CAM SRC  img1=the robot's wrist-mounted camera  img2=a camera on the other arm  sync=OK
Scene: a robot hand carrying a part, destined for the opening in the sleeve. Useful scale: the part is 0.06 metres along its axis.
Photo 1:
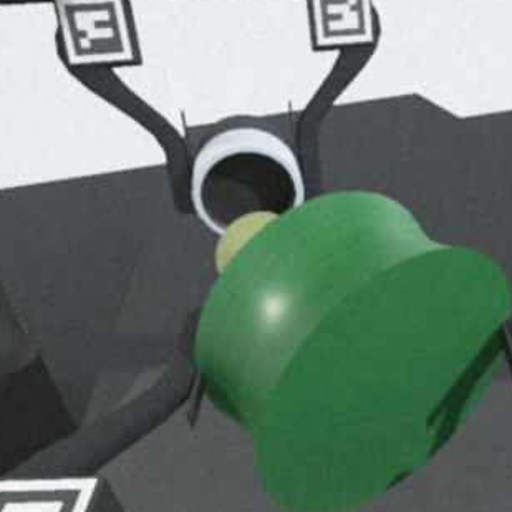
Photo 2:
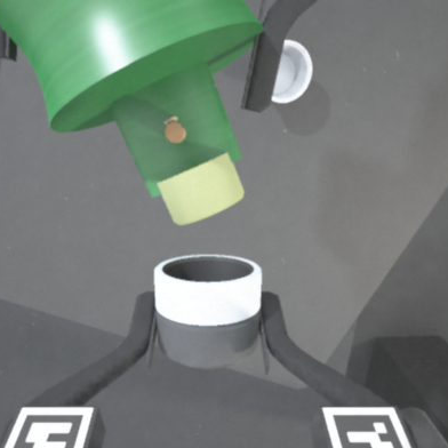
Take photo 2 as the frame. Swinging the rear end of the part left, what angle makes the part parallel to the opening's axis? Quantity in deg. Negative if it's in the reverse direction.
-23

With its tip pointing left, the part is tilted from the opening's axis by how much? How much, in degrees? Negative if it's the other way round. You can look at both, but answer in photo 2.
-23

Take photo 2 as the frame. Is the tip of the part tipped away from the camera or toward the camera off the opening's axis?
Away

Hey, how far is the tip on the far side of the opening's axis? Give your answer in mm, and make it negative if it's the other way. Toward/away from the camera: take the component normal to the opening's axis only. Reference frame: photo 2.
7.4

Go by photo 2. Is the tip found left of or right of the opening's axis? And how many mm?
Right, 0.5 mm

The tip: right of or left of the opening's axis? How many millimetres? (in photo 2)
Right, 0.5 mm

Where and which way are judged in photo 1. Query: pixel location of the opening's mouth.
(249, 195)

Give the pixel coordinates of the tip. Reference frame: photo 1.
(254, 249)

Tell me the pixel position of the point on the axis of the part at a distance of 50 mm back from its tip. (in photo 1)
(367, 358)

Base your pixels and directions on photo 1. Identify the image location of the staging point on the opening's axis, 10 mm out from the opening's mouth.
(251, 214)

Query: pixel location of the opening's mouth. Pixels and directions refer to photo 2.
(208, 267)

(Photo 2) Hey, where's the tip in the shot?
(209, 209)

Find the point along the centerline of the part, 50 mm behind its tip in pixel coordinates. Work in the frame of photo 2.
(130, 21)

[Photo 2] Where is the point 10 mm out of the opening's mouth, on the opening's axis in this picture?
(208, 232)

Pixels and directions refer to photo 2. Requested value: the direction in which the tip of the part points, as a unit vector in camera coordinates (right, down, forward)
[0.39, 0.87, 0.30]

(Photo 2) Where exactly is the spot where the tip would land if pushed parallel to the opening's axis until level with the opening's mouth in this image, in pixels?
(209, 260)

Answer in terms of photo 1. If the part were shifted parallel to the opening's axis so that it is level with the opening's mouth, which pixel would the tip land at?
(250, 219)

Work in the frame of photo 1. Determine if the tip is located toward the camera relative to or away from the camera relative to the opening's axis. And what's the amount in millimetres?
Away, 7.4 mm

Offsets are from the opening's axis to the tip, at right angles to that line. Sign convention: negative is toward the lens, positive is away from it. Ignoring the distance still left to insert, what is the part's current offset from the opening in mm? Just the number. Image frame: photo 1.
7.4
